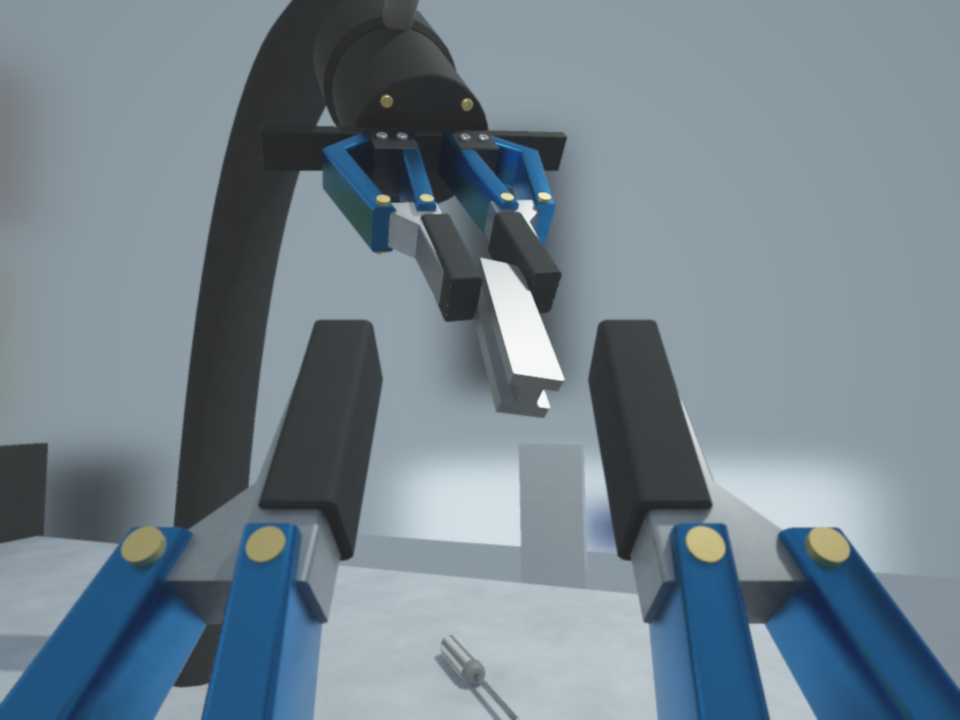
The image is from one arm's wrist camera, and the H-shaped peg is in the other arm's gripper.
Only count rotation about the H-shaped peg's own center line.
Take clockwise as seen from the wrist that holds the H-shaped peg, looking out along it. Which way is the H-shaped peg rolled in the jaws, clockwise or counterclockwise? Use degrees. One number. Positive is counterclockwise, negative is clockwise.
+10
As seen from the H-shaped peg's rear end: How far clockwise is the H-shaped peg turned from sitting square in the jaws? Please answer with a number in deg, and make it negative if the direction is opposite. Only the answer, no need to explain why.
-10
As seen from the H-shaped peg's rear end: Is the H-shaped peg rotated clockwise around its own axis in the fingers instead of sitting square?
No
